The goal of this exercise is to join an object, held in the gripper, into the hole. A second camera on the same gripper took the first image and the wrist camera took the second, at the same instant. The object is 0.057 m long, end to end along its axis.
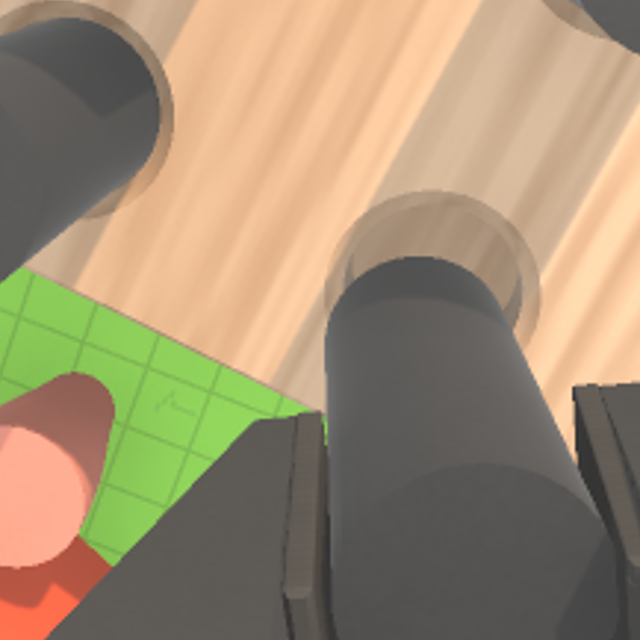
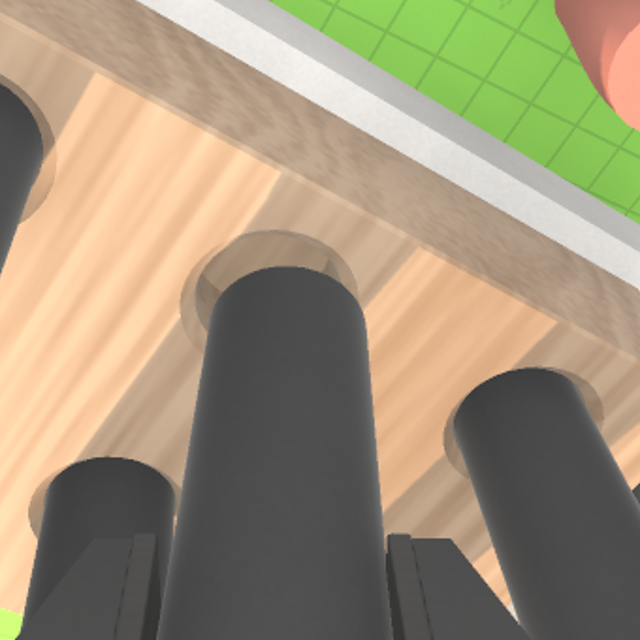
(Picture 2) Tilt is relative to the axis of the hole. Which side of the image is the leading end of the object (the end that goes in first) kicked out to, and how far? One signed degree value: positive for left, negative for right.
-6°

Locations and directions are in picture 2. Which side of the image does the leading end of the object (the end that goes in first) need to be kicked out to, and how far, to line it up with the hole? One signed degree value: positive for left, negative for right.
6°

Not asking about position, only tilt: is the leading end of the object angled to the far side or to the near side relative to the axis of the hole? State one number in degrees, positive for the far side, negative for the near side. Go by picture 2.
1

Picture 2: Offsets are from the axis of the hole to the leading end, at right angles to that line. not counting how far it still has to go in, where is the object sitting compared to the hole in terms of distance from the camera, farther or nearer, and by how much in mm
nearer, 2.6 mm

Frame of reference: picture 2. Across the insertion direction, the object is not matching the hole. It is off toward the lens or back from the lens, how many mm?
Toward the lens, 2.6 mm.

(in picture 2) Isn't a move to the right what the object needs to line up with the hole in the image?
No
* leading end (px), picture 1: (416, 345)
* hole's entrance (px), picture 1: (432, 297)
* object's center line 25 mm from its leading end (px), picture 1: (436, 428)
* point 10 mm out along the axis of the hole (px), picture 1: (429, 322)
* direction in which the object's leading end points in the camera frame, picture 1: [-0.04, -0.27, 0.96]
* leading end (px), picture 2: (287, 331)
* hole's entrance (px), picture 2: (269, 306)
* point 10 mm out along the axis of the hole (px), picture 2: (274, 354)
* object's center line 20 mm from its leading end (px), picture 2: (282, 449)
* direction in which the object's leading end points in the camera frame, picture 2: [0.05, -0.44, 0.90]
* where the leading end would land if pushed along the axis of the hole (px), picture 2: (282, 289)
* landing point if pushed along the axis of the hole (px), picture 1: (419, 321)

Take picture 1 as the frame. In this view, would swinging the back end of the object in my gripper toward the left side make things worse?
No

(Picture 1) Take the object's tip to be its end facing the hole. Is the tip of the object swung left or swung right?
It's swung left.
